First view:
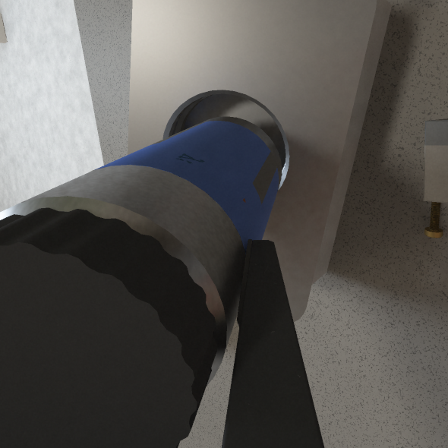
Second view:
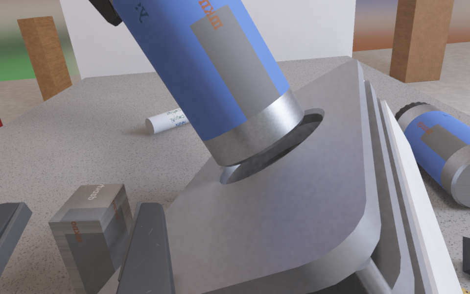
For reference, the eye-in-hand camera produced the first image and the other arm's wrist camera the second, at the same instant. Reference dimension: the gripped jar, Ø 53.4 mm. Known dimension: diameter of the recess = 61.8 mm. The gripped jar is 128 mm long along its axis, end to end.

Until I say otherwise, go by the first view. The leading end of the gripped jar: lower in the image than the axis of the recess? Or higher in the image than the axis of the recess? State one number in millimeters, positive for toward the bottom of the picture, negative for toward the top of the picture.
6
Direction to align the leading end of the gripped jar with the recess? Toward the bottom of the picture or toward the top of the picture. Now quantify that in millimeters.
6 mm up
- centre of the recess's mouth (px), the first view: (226, 155)
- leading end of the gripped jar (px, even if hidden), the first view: (230, 168)
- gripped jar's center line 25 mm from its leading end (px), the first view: (217, 183)
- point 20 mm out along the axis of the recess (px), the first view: (216, 165)
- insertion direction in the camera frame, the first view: [0.00, -0.31, 0.95]
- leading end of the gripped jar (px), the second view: (261, 139)
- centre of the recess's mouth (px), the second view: (266, 144)
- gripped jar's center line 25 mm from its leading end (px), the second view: (236, 99)
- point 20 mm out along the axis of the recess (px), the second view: (245, 112)
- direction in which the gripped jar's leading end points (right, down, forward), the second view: [0.53, 0.82, 0.21]
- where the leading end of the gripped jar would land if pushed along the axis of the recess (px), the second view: (263, 143)
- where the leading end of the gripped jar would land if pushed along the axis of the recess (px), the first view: (231, 166)
